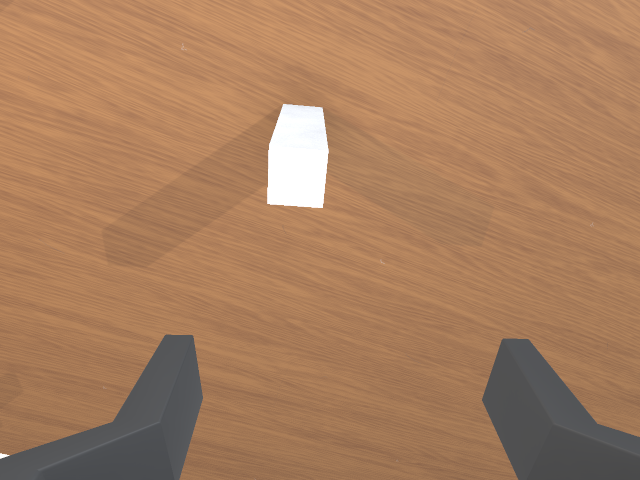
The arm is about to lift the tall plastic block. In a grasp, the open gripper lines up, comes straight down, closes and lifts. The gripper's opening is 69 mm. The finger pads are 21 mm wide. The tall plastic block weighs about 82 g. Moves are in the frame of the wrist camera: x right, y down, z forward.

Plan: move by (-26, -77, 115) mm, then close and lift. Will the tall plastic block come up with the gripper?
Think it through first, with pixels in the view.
Open fingertips: (215, 150) and (347, 153)
Their height above the table: 89 mm
Way in: clear.
The fingers overlap it by 21 mm from their tips.
Width at the pads: 29 mm
Once gripped, the pads press on it head-on.
Weight: about 82 g
Center of mass: (299, 147), 9 mm horizontally from the middle of where it's gripped
The pads can hold that.
Answer: Yes.
